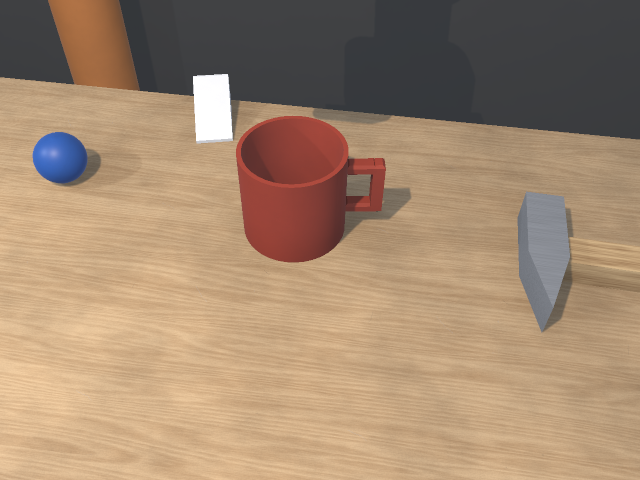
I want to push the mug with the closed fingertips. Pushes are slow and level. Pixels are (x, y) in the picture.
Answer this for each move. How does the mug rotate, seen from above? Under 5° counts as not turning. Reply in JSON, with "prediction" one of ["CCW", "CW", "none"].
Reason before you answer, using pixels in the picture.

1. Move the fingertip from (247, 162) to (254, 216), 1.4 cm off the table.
Center of mass: (301, 195)
Looking along the push, its line passes 3.7 cm right of the center of mass.
Pushing on the right turns it counterclockwise.
Answer: {"prediction": "CCW"}
